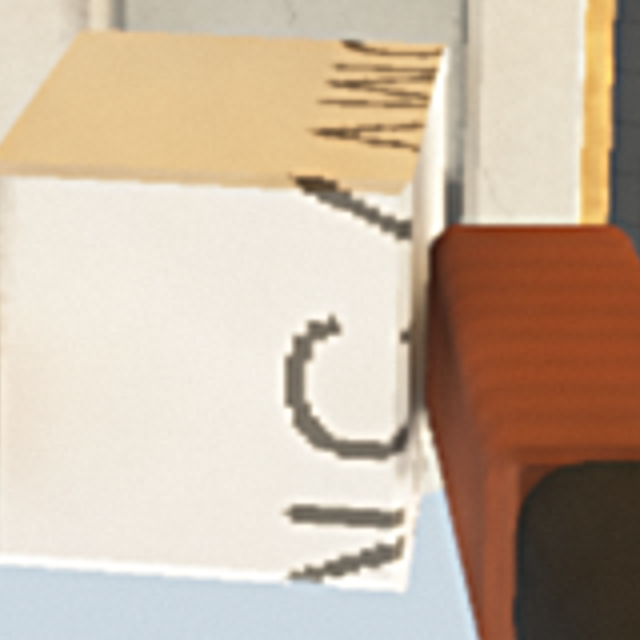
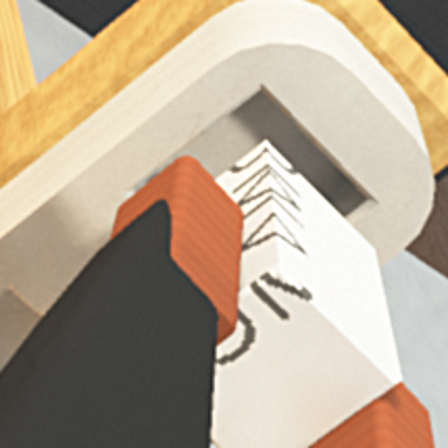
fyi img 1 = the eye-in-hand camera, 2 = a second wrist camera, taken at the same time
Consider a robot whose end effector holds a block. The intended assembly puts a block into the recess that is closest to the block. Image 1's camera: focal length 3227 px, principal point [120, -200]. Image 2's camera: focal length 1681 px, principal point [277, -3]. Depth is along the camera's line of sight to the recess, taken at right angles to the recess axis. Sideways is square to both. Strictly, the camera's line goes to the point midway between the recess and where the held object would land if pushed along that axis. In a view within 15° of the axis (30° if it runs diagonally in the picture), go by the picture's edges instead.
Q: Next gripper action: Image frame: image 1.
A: It's lined up and straight, so slide it straight in.
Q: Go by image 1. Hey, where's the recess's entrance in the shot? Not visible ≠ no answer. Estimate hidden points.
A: [282, 157]
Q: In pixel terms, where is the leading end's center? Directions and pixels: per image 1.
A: [260, 210]
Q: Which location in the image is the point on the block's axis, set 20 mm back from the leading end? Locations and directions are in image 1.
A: [209, 341]
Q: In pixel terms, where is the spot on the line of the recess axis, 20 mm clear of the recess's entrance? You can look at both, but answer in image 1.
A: [236, 273]
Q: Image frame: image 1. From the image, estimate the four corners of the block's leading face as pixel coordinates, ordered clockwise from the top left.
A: [92, 37], [435, 52], [428, 383], [91, 363]
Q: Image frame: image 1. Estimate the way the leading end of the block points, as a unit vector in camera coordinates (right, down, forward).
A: [0.16, -0.17, 0.97]
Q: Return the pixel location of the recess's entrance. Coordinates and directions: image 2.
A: [252, 198]
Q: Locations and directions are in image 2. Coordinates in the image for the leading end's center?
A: [256, 242]
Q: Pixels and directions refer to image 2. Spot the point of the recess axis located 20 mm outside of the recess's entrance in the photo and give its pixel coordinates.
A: [260, 295]
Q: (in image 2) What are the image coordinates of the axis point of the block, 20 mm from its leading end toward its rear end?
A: [266, 350]
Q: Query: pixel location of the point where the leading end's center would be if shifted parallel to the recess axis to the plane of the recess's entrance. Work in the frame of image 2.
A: [252, 198]
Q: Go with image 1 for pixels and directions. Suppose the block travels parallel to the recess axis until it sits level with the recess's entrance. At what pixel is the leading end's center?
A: [281, 158]
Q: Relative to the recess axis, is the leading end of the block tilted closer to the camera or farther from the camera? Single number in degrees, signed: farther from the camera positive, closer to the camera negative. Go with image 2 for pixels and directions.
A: 0
